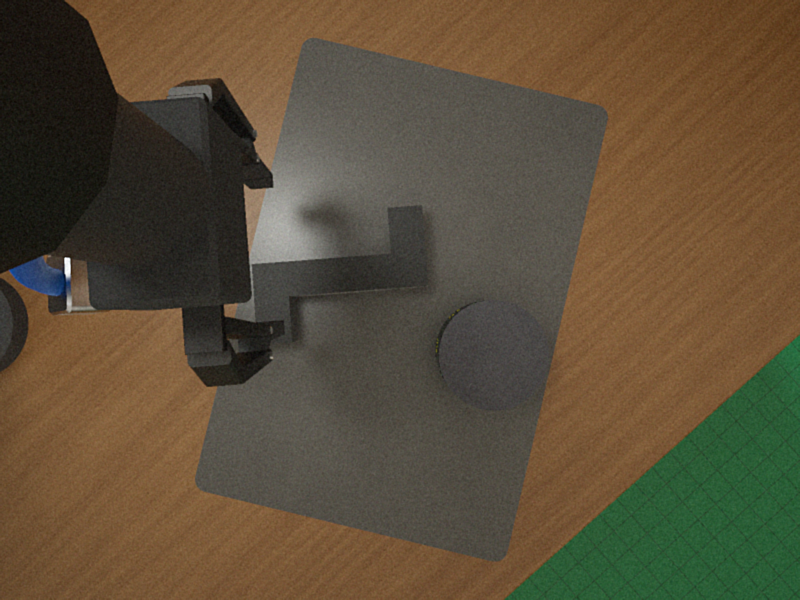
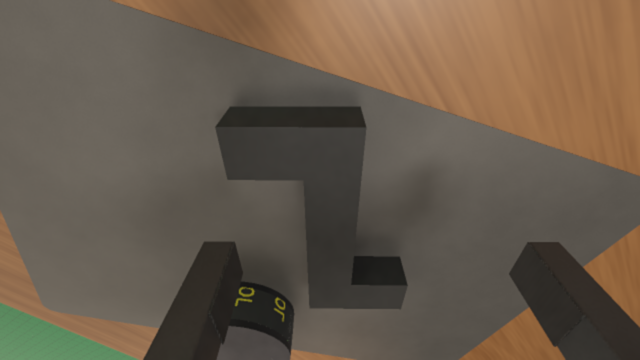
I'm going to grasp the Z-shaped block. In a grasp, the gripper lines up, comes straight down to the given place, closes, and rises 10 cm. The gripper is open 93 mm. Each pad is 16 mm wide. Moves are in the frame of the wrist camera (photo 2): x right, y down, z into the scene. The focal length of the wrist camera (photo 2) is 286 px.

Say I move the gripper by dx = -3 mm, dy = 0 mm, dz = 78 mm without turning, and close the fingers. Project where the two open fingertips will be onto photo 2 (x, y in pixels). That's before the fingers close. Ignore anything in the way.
(270, 222) and (423, 222)

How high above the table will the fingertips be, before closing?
8 mm

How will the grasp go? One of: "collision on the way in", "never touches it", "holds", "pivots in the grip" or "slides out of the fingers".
holds
